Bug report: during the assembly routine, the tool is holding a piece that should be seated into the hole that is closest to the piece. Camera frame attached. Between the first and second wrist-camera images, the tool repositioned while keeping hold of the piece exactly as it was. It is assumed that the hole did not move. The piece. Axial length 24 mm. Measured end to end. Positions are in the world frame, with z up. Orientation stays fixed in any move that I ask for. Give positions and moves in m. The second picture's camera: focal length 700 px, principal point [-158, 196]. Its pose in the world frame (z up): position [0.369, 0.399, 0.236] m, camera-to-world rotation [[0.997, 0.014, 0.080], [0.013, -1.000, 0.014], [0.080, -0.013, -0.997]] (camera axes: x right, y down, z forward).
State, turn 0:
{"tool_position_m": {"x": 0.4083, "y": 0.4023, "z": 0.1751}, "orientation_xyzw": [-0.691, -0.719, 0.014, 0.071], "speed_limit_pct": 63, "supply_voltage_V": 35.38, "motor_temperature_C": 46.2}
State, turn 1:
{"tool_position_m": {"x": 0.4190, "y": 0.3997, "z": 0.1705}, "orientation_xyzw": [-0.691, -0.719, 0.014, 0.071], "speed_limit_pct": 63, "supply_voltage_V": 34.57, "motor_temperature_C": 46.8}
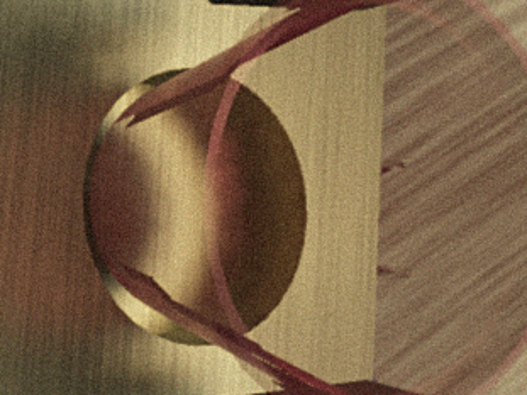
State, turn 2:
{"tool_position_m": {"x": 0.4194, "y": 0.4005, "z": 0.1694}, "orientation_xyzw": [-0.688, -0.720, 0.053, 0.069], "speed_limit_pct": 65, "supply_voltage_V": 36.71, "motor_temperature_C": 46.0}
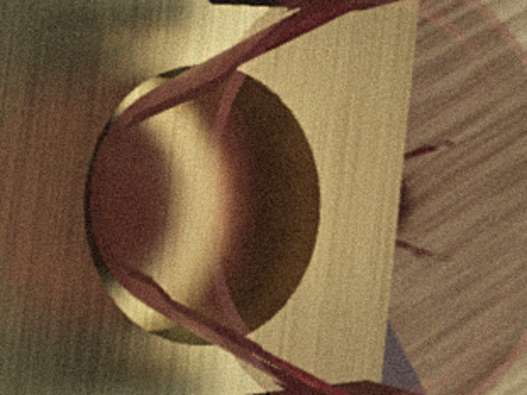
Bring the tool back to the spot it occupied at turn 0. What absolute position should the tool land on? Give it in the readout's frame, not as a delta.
{"x": 0.4083, "y": 0.4023, "z": 0.1751}
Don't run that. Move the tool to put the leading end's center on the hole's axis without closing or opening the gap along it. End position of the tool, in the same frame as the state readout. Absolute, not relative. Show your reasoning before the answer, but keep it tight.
Now at {"x": 0.4194, "y": 0.4005, "z": 0.1694}
Move by {"x": 0.0020, "y": -0.0007, "z": -0.0004}
x: 0.4194 + 0.0020 = 0.4214
y: 0.4005 - 0.0007 = 0.3998
z: 0.1694 - 0.0004 = 0.1690
Answer: {"x": 0.4214, "y": 0.3998, "z": 0.1690}
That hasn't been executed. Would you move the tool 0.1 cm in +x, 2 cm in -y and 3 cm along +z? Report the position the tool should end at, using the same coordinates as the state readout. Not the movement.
{"x": 0.4204, "y": 0.3805, "z": 0.1994}
